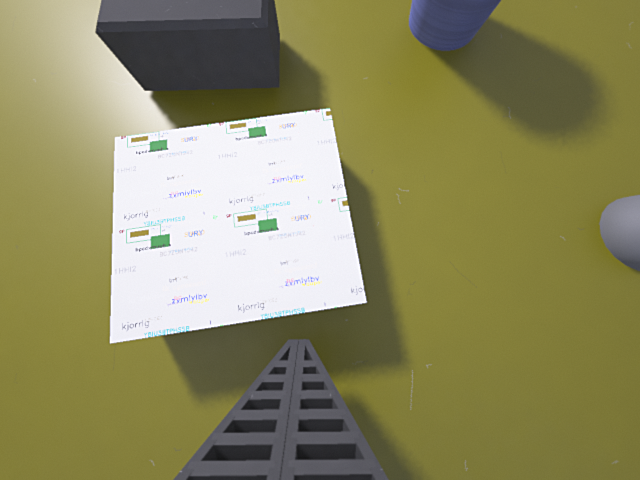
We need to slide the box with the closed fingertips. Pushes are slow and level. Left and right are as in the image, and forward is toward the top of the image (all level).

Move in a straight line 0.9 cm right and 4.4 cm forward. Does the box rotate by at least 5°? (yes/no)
yes

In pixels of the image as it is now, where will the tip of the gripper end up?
[320, 248]

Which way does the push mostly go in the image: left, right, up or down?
up

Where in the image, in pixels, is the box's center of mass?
[242, 224]

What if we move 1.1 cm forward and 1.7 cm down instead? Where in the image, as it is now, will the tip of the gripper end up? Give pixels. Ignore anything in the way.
[302, 318]

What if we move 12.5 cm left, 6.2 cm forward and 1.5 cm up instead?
[16, 201]

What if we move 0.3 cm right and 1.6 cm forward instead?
[307, 308]

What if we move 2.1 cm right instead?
[345, 346]

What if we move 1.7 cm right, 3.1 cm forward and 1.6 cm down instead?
[334, 277]

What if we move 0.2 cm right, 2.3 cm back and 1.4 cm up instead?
[300, 418]
